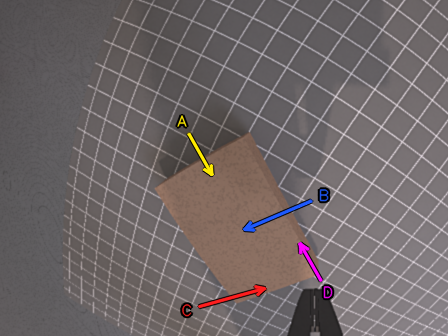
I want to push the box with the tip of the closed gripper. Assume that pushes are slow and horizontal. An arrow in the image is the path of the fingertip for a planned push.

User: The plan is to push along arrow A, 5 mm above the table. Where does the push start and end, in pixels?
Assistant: From (189, 134) to (211, 174)

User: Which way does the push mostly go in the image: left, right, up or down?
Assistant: down

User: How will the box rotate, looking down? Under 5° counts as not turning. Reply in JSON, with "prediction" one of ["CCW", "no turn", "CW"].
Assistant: {"prediction": "no turn"}
